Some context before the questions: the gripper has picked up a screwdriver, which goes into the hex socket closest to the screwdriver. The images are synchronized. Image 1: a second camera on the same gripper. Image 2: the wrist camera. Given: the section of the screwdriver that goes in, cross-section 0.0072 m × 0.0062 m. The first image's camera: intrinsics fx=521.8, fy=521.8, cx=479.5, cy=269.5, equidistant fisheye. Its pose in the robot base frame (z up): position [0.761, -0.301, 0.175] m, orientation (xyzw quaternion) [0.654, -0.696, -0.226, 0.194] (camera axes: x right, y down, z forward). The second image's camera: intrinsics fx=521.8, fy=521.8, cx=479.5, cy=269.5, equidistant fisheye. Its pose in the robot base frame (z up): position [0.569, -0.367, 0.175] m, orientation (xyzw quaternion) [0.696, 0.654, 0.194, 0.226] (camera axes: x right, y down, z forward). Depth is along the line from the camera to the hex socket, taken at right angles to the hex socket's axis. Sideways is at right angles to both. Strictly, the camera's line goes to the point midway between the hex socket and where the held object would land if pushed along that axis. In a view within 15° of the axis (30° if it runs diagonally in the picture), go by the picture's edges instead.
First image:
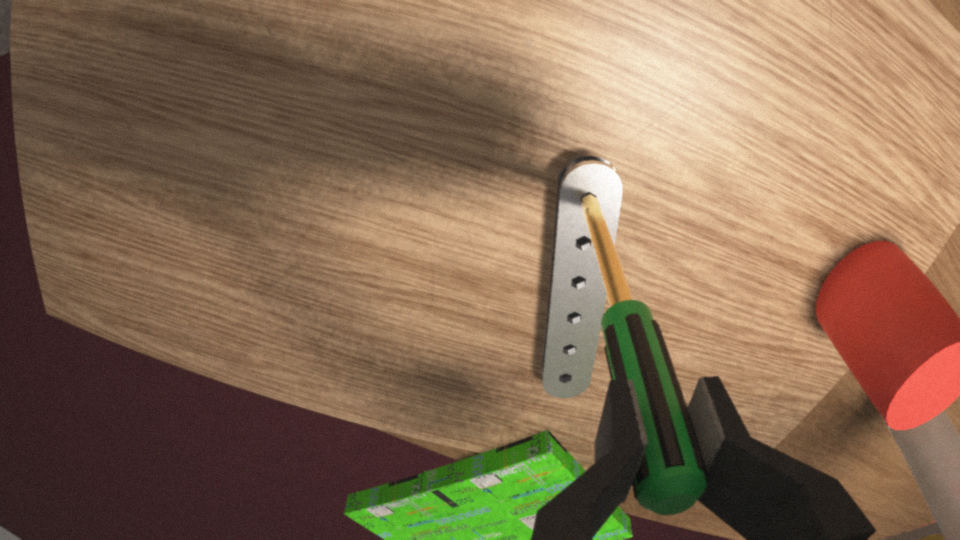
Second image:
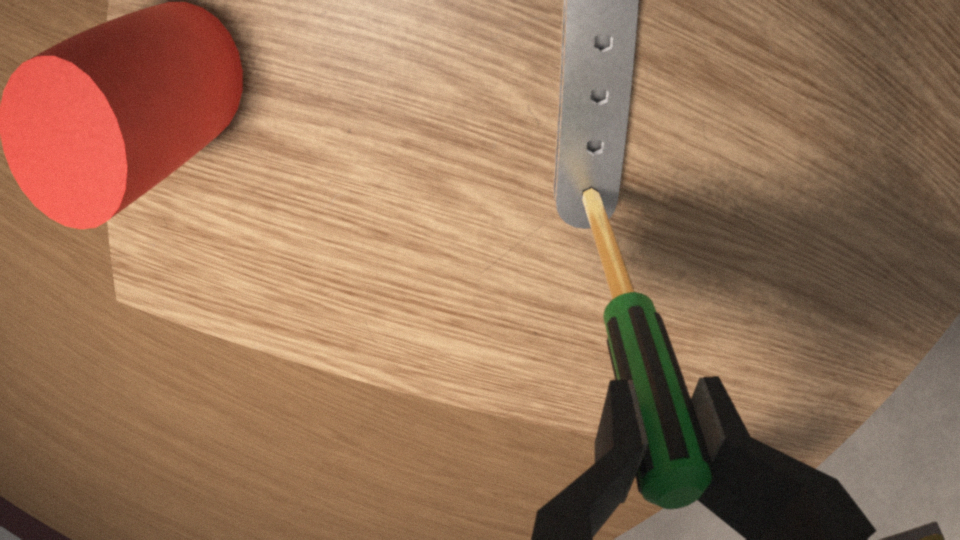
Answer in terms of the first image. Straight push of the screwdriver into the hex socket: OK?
Yes. It's lined up and straight, so slide it straight in.
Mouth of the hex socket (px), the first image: [588, 200]
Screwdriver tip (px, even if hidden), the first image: [589, 201]
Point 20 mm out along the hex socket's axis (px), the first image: [596, 224]
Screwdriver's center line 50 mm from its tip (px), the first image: [612, 272]
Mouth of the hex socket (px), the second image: [590, 194]
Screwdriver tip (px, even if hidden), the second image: [590, 196]
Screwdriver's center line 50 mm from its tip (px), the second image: [614, 265]
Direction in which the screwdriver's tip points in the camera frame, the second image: [0.03, -0.57, 0.82]
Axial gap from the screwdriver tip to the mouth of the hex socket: 1.4 mm
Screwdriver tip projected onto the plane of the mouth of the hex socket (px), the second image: [589, 194]
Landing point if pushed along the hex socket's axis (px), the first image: [588, 200]
